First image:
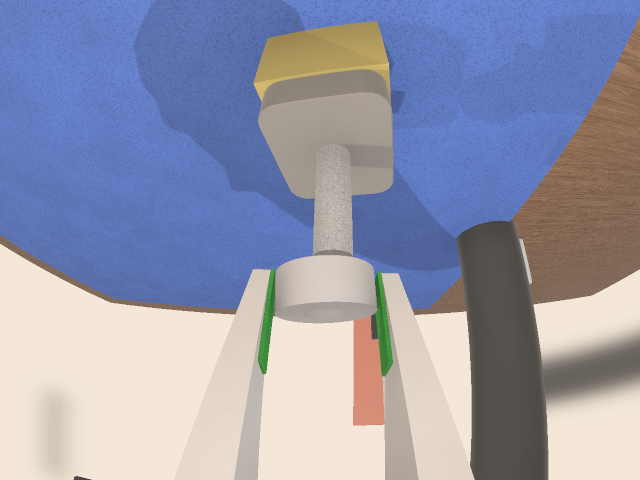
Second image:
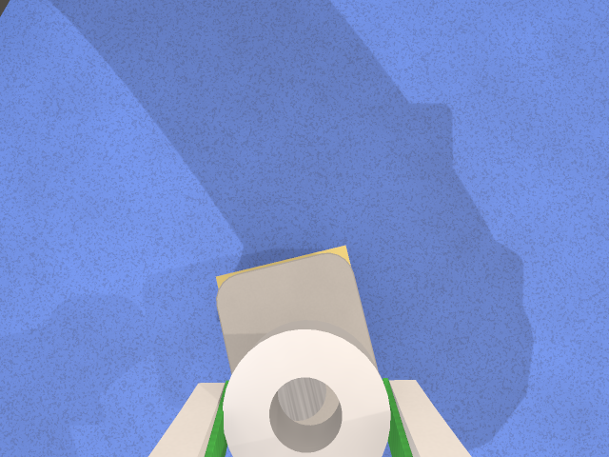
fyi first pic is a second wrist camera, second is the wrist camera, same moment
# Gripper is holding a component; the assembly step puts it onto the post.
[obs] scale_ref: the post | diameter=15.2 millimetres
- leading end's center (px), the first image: (324, 273)
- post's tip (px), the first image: (332, 257)
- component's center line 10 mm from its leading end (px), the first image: (325, 299)
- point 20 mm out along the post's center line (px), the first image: (332, 309)
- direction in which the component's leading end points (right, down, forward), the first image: [-0.03, -0.89, 0.46]
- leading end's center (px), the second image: (308, 392)
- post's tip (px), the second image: (297, 391)
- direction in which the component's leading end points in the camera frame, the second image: [0.06, 0.08, 1.00]
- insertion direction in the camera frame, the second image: [0.00, 0.09, 1.00]
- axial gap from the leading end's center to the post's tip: 5.9 mm
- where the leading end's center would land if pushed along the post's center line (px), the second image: (308, 386)
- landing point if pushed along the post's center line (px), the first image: (324, 258)
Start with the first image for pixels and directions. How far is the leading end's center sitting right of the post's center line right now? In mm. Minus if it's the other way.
-3.0
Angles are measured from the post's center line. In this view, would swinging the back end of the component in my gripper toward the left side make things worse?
No
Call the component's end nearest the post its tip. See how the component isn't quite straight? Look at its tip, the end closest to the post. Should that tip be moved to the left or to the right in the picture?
Right
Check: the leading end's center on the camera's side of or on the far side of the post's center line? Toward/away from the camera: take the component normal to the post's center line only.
far side
